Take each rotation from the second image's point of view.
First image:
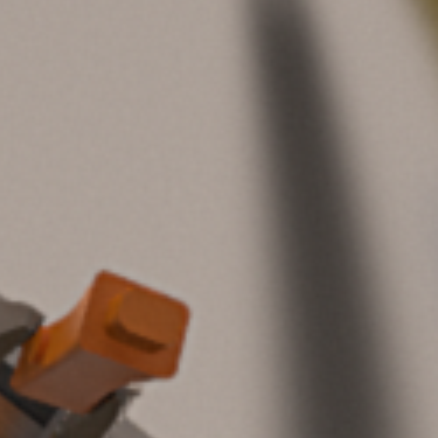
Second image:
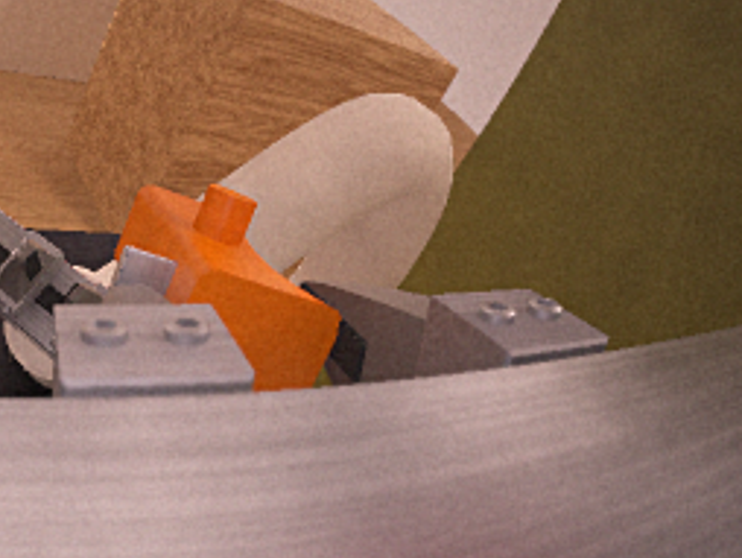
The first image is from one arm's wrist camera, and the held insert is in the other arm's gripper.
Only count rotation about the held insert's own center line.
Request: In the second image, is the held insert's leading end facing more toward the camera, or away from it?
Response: Away
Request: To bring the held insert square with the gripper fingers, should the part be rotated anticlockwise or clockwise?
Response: Anticlockwise
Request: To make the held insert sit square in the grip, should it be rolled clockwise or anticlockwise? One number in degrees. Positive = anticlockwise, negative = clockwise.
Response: 19
